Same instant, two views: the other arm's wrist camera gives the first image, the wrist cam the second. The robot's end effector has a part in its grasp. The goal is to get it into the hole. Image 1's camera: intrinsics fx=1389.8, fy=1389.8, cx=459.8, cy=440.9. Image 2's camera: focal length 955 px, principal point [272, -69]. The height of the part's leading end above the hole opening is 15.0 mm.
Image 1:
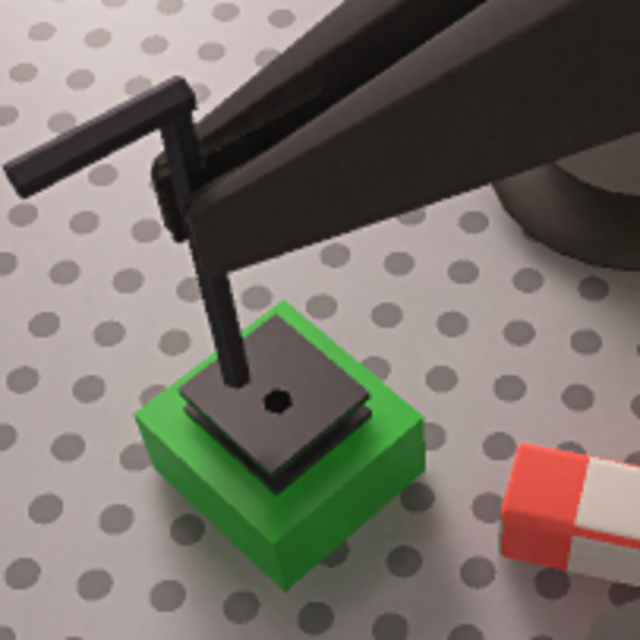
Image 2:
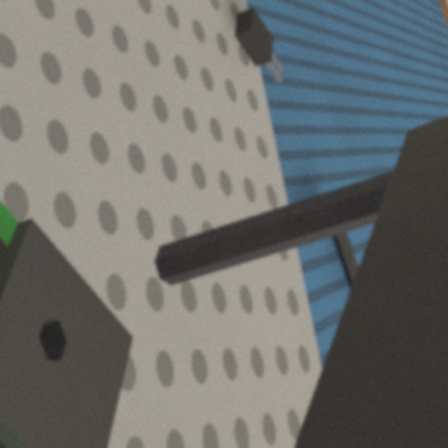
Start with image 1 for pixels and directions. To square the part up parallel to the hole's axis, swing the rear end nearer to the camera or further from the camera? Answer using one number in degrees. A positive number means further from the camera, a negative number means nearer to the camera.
+0.8

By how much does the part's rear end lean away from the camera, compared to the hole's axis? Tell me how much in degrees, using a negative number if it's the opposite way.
-0.8

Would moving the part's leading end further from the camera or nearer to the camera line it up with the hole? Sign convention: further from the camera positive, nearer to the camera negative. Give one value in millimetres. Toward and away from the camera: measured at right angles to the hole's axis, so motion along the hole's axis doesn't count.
+3.5

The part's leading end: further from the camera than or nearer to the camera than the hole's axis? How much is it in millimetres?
nearer, 3.5 mm
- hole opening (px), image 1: [277, 401]
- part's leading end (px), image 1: [237, 378]
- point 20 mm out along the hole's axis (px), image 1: [265, 339]
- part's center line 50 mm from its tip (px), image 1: [192, 189]
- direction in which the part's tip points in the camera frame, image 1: [-0.01, 0.51, 0.86]
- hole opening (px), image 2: [53, 339]
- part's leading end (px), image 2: [163, 266]
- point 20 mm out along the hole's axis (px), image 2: [187, 301]
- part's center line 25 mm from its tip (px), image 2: [336, 212]
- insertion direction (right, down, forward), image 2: [-0.89, 0.36, 0.29]
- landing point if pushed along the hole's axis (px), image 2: [68, 294]
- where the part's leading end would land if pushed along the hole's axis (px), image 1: [248, 423]
